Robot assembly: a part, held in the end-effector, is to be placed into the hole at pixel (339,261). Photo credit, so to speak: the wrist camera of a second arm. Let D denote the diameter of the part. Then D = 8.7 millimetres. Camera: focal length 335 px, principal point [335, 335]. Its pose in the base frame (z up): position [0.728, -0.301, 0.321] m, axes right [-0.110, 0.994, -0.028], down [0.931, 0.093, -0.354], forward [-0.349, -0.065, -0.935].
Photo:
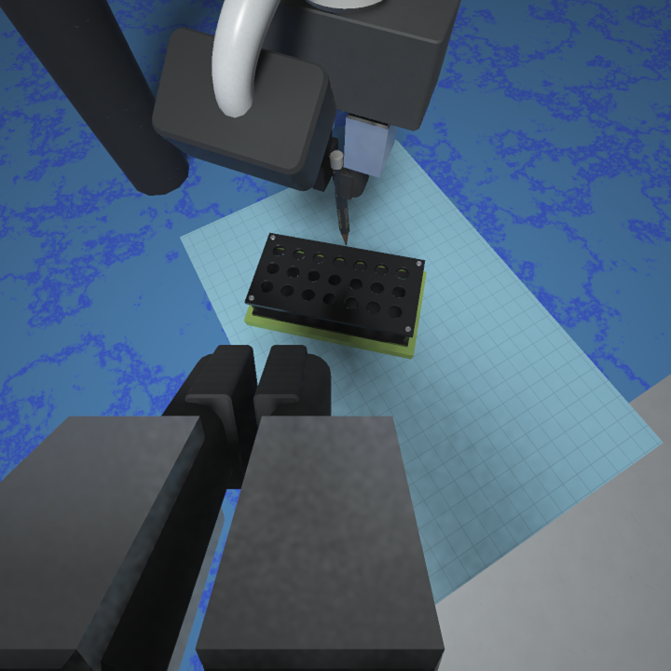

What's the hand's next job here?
Swing the part's rear end 4° right and 3° to the near side, pivoting on its bottom. Move the part 6.4 mm left and 6.6 mm to the far side. Then push it straight in.

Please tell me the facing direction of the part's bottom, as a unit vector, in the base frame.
[0.04, 0.08, -1.00]

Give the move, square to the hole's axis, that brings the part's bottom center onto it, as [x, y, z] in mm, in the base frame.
[-5.8, -7.1, 0.0]

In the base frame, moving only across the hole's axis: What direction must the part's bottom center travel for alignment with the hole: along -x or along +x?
-x

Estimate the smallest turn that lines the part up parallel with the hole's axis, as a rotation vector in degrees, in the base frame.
[-4, 2, 0]
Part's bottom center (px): [346, 244]
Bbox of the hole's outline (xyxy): [333, 256, 345, 266]
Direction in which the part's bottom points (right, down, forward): [0.10, 0.40, 0.91]
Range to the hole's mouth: 33.3 cm
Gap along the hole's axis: 35.3 mm
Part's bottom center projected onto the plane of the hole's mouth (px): [346, 267]
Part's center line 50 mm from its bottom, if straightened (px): [346, 202]
